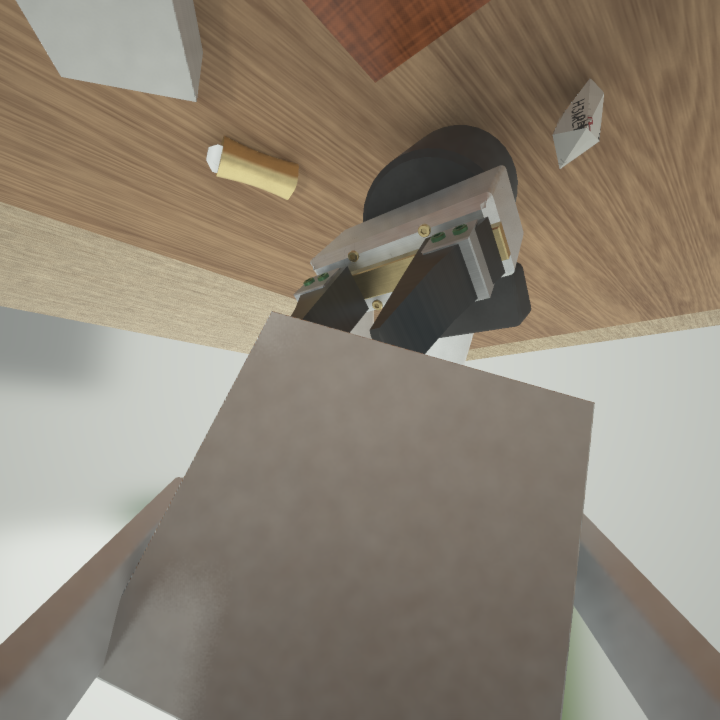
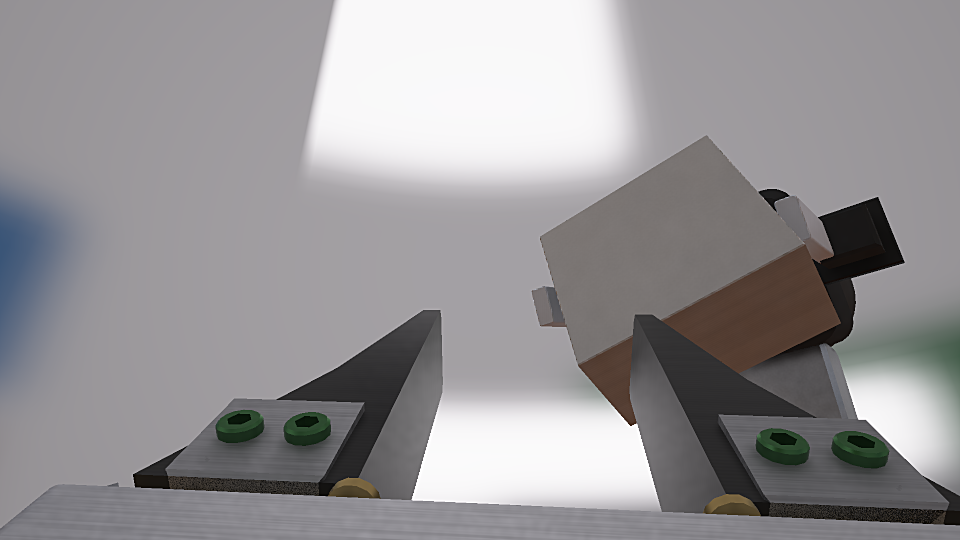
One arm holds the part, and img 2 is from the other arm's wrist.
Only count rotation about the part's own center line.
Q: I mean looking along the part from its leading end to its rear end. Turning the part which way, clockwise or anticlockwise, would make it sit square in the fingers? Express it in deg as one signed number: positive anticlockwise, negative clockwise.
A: -18

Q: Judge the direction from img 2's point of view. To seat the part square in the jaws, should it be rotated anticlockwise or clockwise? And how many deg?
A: 18 deg clockwise

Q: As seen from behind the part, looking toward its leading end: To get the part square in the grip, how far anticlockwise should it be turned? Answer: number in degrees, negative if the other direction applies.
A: 18
